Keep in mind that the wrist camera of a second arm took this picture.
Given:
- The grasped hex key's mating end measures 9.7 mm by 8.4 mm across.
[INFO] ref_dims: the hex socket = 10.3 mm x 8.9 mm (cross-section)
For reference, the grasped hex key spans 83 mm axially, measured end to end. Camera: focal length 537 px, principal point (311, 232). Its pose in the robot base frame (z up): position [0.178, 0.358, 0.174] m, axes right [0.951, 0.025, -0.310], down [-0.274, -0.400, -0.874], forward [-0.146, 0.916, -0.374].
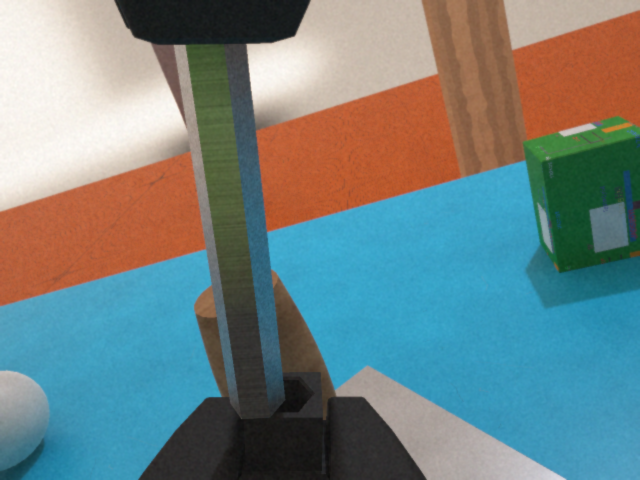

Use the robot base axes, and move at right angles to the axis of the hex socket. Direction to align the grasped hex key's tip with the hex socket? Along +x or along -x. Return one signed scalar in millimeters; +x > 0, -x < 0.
4
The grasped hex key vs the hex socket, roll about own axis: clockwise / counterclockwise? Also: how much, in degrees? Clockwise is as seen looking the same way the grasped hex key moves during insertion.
0 degrees
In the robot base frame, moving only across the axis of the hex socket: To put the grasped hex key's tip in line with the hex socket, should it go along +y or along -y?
+y
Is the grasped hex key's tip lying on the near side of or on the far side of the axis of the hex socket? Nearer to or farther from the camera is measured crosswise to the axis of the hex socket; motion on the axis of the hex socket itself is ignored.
near side
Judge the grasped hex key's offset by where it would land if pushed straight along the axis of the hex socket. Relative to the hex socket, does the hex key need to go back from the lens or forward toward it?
Back from the lens, 4 mm.
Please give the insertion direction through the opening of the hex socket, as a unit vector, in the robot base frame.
[-0.32, 0.00, -0.95]
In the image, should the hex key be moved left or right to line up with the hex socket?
Right
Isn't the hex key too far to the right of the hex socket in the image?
No
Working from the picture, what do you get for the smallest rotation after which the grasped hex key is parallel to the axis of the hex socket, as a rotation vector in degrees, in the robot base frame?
[1, 5, 0]
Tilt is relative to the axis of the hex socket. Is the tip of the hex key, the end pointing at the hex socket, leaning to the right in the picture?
Yes
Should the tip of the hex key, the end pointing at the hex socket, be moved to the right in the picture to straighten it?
No
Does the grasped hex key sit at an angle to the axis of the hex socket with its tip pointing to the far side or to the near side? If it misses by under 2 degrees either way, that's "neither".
neither
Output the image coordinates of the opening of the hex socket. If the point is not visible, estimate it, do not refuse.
(284, 393)
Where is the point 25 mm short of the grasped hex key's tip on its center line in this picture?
(241, 277)
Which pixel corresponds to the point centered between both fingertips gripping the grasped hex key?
(202, 37)
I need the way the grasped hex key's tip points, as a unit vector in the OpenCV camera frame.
[0.07, 0.92, 0.38]
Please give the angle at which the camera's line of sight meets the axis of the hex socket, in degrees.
50
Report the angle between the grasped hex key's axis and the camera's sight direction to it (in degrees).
51
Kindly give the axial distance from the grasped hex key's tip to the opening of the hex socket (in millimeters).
1
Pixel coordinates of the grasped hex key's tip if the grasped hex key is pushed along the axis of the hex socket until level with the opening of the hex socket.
(258, 409)
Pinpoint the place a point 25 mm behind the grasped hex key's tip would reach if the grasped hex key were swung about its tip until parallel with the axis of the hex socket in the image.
(253, 278)
